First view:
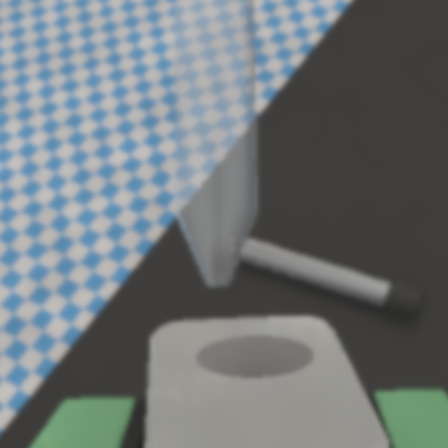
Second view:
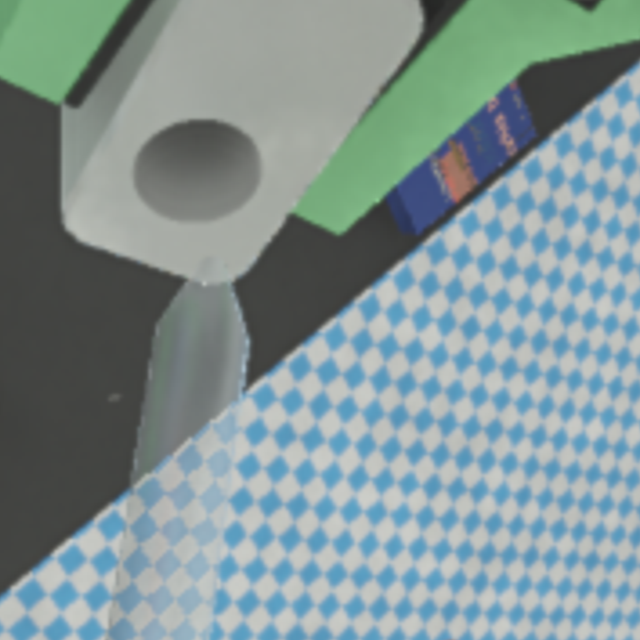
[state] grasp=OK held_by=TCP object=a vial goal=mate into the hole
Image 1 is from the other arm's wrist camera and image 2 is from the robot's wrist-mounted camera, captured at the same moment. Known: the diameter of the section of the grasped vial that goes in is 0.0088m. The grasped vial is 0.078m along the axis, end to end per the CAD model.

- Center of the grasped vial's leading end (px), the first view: [218, 285]
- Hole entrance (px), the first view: [255, 355]
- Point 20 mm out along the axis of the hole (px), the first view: [252, 167]
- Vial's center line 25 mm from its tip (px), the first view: [214, 61]
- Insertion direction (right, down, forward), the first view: [0.01, 0.97, 0.23]
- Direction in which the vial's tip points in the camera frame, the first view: [0.03, 0.99, -0.15]
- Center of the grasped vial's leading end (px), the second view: [213, 261]
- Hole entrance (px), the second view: [197, 173]
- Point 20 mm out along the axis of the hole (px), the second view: [214, 321]
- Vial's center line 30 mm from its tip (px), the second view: [168, 563]
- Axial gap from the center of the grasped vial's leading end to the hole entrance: 6 mm
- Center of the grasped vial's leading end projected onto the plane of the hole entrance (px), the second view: [207, 217]
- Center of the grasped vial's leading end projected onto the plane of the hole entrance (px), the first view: [219, 342]
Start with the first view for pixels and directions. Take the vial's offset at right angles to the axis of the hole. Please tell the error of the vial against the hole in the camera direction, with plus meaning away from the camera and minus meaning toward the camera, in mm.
+4 mm
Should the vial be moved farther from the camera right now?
No
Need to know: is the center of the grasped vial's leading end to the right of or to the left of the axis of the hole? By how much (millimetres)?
Left, 4 mm
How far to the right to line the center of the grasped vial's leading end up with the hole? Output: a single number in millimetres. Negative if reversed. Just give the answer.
4
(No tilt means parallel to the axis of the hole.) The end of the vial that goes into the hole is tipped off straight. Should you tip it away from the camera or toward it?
away
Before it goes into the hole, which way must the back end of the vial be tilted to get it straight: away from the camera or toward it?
The back end must be tilted 22° toward the camera.
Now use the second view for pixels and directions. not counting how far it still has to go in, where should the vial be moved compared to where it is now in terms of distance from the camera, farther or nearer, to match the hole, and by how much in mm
nearer, 6 mm
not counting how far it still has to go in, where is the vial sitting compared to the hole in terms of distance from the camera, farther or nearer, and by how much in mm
farther, 6 mm
